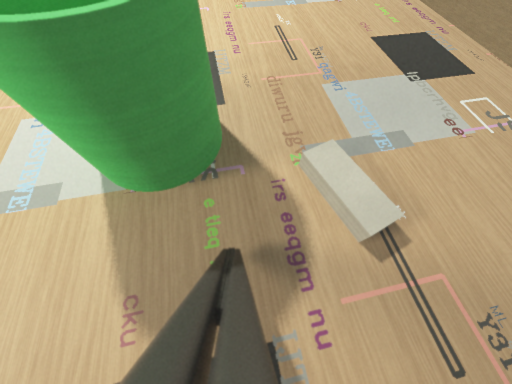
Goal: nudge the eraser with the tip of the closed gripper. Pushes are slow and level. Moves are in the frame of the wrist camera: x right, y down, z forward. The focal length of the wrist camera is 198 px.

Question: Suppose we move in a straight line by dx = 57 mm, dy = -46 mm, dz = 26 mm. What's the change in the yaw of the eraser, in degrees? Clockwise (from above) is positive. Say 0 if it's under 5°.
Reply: 25
